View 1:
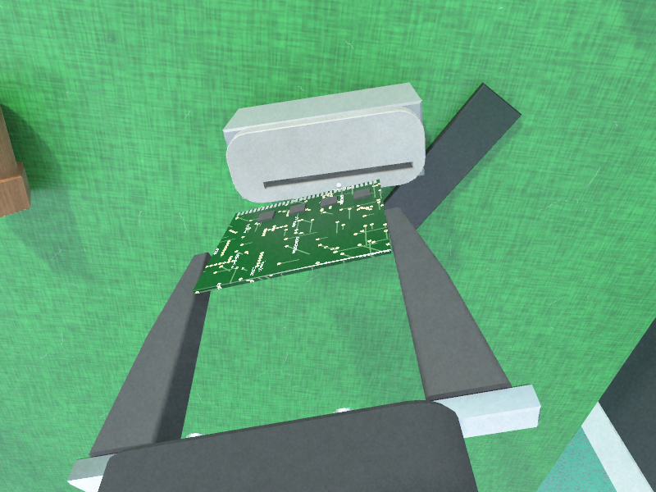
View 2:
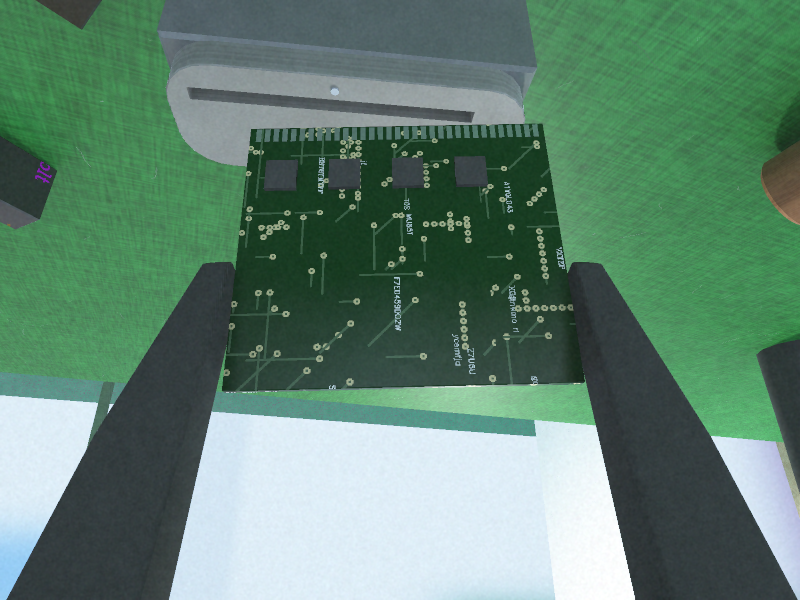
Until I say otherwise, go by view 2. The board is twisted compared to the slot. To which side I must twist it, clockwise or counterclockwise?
Clockwise
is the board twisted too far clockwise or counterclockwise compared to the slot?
counterclockwise
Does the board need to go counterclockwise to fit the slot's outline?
No
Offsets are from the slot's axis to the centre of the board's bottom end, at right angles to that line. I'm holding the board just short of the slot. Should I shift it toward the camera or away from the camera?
I should shift it away from the camera.
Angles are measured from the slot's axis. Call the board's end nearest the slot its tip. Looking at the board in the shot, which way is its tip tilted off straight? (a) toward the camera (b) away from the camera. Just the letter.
a
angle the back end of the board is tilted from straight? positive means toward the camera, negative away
-3°
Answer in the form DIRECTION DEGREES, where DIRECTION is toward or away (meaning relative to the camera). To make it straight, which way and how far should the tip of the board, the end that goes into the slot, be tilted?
away 3
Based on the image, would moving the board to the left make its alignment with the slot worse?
No
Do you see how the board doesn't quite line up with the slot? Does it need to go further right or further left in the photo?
It needs to go further left.
